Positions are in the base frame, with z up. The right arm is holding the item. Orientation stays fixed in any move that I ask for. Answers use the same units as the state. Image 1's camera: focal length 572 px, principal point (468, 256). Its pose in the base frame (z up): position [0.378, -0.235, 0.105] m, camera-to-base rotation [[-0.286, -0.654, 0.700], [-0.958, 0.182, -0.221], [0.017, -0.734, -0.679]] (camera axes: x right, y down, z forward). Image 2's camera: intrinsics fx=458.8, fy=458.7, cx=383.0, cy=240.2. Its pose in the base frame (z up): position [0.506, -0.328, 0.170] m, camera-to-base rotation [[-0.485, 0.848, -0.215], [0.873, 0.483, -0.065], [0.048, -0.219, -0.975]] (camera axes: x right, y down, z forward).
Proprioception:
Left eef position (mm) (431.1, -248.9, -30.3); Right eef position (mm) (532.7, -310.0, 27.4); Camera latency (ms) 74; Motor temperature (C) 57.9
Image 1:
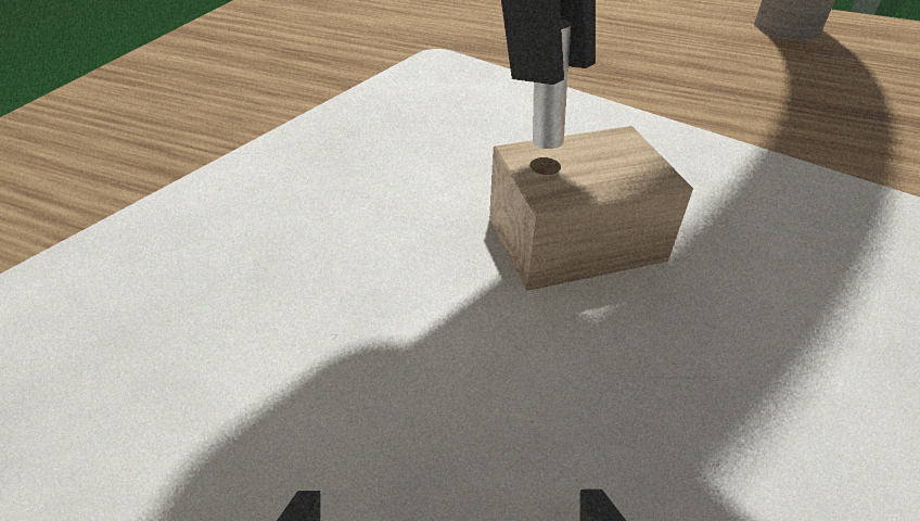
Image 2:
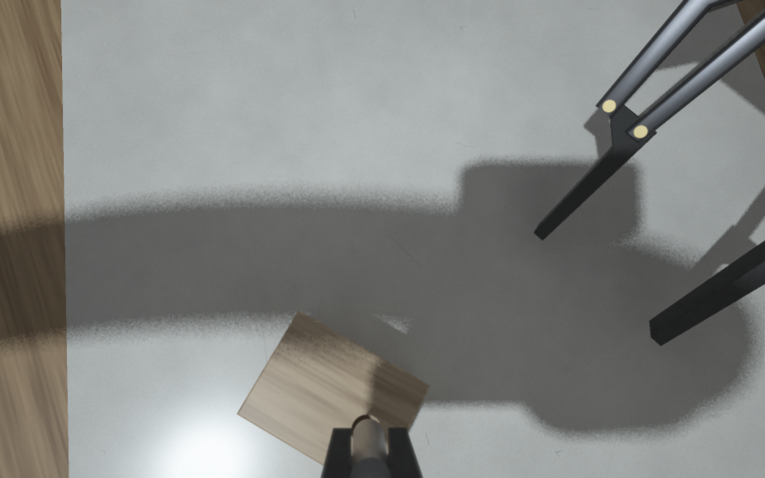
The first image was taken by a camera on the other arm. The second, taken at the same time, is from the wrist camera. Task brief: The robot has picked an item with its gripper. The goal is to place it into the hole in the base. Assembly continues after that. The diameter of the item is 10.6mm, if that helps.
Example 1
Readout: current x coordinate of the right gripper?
532.7
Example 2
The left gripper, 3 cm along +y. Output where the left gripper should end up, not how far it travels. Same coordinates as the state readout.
(431.1, -218.9, -30.3)
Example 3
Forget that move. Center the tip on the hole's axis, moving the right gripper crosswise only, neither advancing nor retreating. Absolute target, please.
(533.3, -310.5, 27.4)
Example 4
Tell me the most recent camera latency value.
74 ms
